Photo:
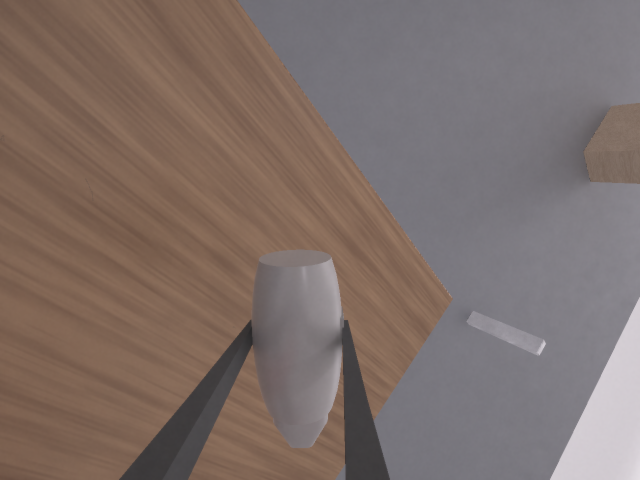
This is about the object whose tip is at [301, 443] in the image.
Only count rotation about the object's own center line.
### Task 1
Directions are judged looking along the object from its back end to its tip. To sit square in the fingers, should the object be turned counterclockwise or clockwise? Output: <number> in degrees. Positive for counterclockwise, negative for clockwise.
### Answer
-3

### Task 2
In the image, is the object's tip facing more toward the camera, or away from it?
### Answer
away

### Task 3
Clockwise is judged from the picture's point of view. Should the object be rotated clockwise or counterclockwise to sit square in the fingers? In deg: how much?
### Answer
clockwise, 3 degrees
